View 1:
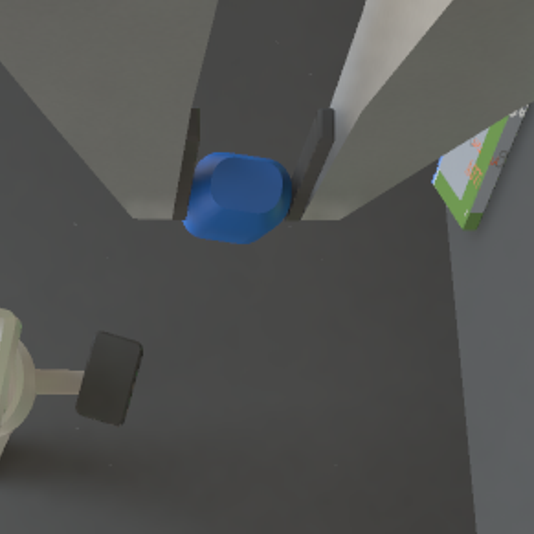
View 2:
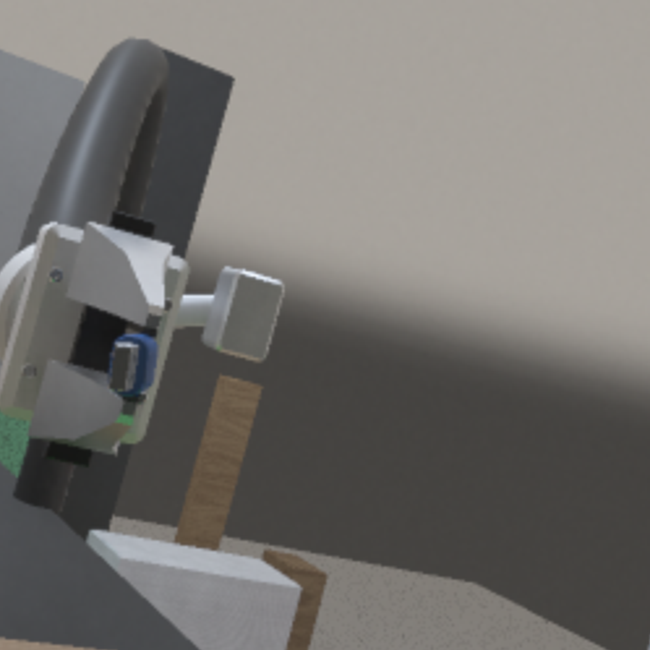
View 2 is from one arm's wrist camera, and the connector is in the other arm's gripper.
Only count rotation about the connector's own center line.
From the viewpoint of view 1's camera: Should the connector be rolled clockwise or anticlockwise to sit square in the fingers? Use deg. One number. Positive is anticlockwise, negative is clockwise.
7
